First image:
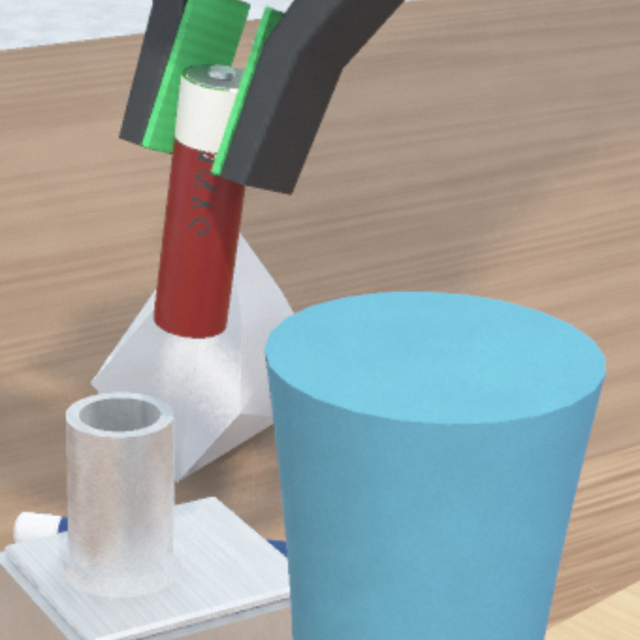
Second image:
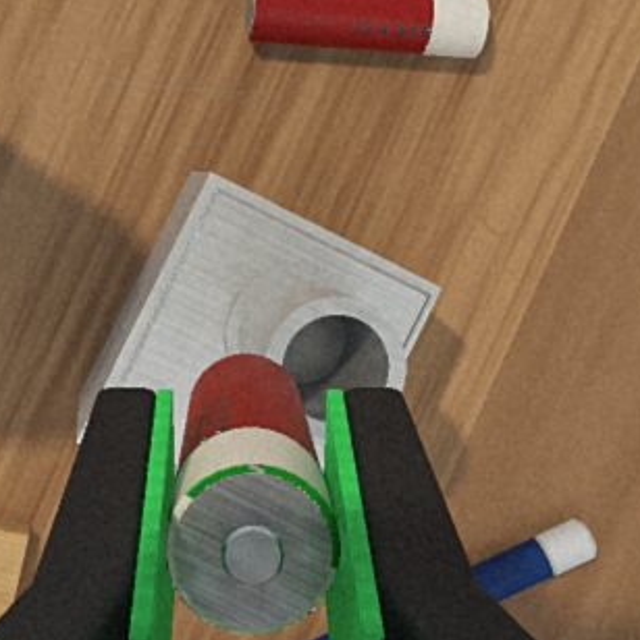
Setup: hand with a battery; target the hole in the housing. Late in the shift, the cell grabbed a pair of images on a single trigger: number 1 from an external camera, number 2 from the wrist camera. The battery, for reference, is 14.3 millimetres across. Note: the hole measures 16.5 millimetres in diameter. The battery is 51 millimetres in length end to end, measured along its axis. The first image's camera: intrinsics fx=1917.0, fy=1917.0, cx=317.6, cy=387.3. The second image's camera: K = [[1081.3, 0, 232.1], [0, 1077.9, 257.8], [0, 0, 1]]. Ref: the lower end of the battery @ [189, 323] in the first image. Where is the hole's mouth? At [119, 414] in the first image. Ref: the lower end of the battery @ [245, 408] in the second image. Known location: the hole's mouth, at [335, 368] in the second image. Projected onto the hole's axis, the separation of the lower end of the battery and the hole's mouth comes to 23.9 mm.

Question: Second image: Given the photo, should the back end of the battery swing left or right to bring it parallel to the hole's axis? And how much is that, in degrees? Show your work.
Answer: Leading end at [245, 408]
50 mm back along its center line: [252, 551]
If it were straight, that would be at [330, 543]
The difference has a component of 76.9 px left
At about 12.22 px/mm, that's 76.9 / 12.22 = 6.3 mm
Its back end leans asin(6.3 / 50) = 7° that way, so its leading end points right
Answer: Right, 7°

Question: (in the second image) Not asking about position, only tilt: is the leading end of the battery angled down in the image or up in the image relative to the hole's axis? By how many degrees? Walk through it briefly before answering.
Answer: Leading end at [245, 408]
50 mm back along its center line: [252, 551]
If it were straight, that would be at [330, 543]
The difference has a component of 6.0 px down in the image
At about 12.03 px/mm, that's 6.0 / 12.03 = 0.5 mm
Its back end leans asin(0.5 / 50) = 1° that way, so its leading end points up in the image
Answer: Up, 1°

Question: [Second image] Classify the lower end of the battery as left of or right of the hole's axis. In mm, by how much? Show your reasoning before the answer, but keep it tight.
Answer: Leading end at [245, 408], hole at [335, 368]
Gap along the axis ≈ 23.9 mm
Pushed straight in, it lands at [223, 373]
Its miss has a component of 112.6 px left
Scale that way ≈ 6.61 px/mm
Offset = 112.6 / 6.61 = 17.0 mm
Answer: Left, 17.0 mm
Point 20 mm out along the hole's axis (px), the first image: [118, 322]
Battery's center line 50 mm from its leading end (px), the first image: [221, 76]
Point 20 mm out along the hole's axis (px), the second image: [369, 396]
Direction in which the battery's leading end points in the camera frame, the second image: [0.00, -0.09, 1.00]
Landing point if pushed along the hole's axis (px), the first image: [189, 435]
